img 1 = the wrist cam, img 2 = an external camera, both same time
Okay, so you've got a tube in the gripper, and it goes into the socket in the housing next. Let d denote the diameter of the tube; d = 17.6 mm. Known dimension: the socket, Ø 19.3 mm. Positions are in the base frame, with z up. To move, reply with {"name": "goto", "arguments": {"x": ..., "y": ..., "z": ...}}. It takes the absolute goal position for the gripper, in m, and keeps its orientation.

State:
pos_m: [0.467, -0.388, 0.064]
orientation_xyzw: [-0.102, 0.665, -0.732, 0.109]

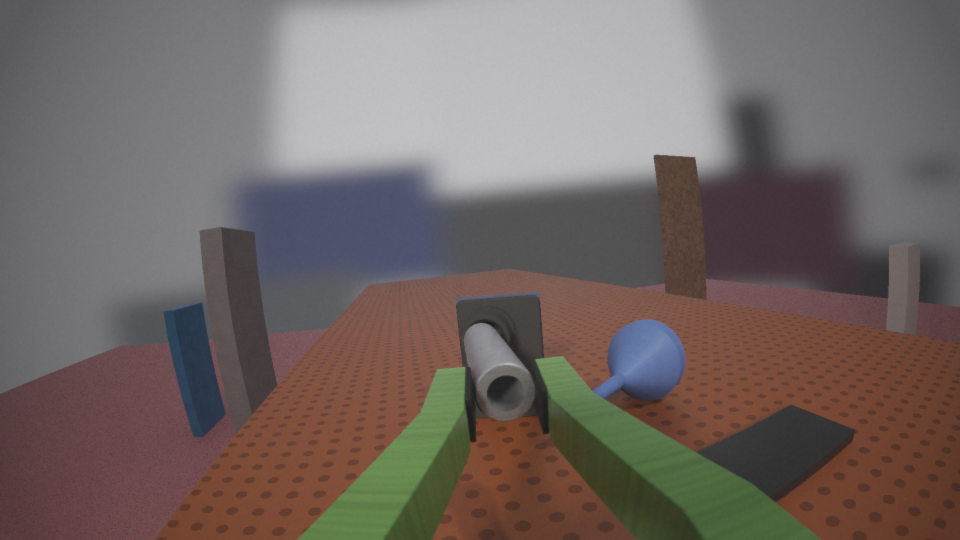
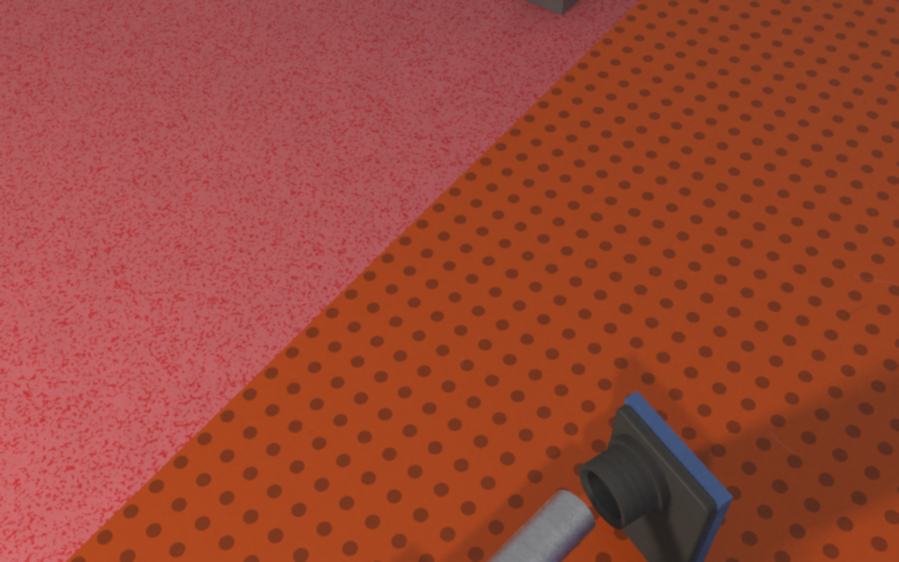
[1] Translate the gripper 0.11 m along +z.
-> {"name": "goto", "arguments": {"x": 0.467, "y": -0.388, "z": 0.174}}
